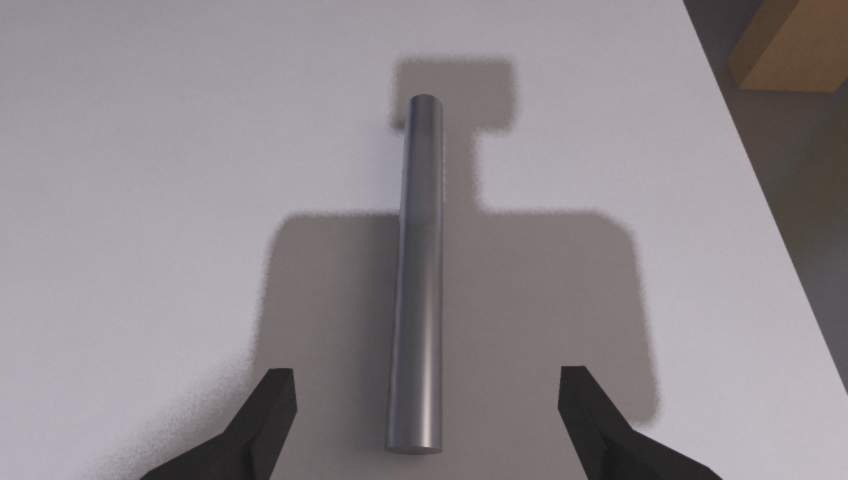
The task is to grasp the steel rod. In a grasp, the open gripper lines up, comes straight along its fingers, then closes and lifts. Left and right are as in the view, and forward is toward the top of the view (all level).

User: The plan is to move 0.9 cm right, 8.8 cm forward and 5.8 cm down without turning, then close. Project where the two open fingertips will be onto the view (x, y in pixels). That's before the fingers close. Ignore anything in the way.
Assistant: [376, 228] and [518, 227]

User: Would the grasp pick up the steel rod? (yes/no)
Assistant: yes

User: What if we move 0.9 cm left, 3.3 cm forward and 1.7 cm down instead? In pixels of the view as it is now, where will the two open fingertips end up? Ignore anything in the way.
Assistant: [294, 299] and [499, 297]

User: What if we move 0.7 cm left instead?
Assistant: [266, 389] and [530, 387]

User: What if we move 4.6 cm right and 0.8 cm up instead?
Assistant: [484, 380] and [766, 378]

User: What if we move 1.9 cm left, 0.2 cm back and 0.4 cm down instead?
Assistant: [224, 400] and [482, 398]
